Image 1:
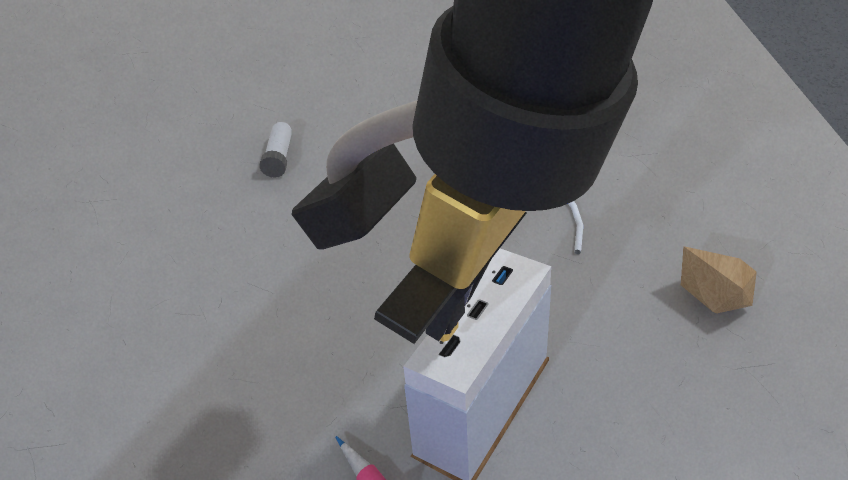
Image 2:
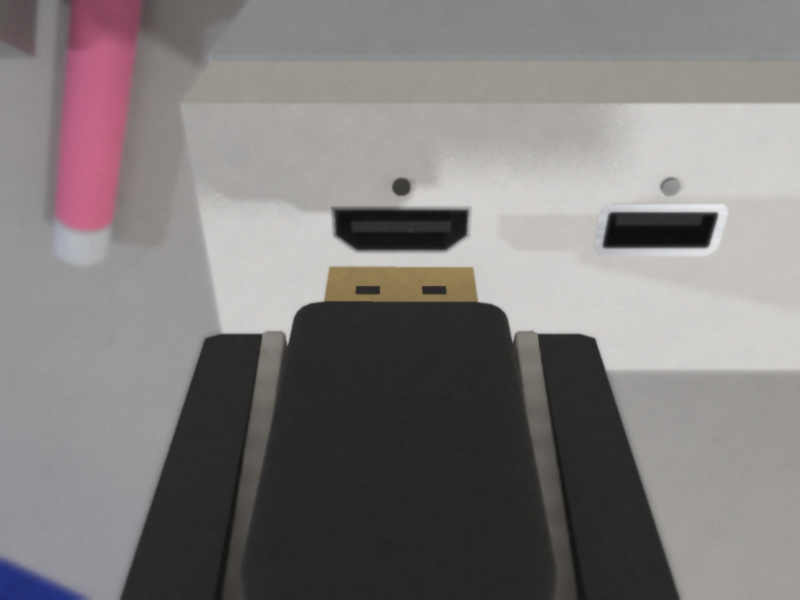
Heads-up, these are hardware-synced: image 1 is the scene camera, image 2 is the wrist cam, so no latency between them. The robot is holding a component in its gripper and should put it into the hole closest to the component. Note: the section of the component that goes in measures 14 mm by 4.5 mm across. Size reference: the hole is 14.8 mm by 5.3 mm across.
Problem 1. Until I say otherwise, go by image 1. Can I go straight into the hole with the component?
Yes. It's lined up and straight, so guide it straight in.
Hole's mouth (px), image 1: (450, 346)
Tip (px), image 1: (449, 332)
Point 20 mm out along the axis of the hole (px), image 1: (449, 320)
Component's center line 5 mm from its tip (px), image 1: (449, 325)
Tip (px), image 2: (401, 284)
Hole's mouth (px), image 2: (401, 230)
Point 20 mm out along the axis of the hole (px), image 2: (401, 341)
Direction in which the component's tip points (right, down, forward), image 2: [0.01, -0.58, 0.81]
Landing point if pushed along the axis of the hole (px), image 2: (401, 229)
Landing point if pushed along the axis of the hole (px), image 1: (450, 346)
